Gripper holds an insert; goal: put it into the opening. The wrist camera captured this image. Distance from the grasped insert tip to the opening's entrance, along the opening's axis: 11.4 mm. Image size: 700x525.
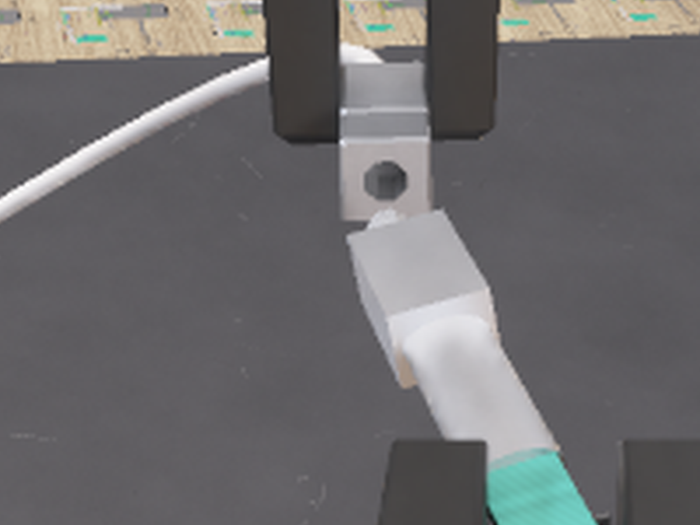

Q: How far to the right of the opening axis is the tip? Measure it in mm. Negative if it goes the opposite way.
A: 0.1
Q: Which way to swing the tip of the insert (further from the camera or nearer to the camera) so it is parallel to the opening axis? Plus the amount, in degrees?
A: Further, 0.5°
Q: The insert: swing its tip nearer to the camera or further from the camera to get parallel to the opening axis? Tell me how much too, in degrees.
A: Further, 0.5°
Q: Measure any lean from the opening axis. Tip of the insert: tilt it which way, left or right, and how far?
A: 11.8° to the right
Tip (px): [387, 227]
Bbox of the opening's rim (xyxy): [364, 161, 407, 201]
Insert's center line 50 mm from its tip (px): [532, 504]
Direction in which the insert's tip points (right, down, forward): [-0.28, -0.32, 0.90]
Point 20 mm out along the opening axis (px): [387, 267]
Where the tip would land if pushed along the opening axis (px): [386, 180]
